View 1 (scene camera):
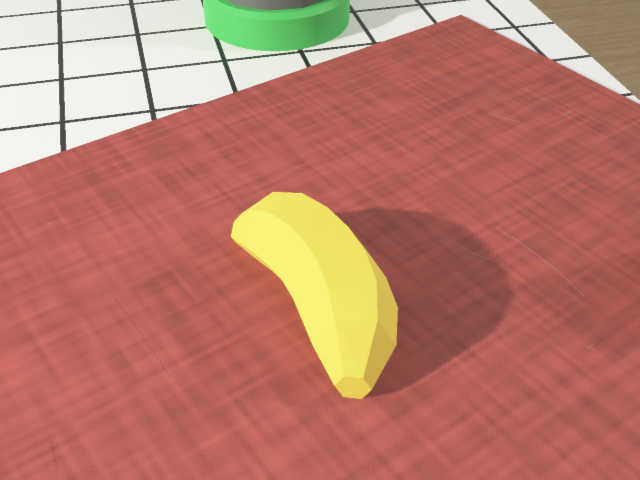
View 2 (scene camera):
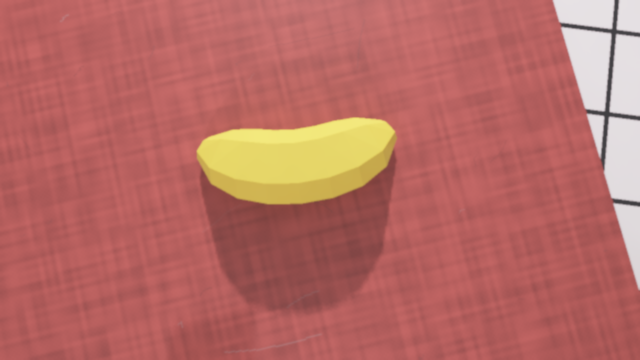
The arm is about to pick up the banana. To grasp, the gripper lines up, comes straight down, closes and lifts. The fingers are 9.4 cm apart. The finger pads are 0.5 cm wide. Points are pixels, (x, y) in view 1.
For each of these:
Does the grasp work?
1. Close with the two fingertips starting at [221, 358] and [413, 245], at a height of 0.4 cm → Yes
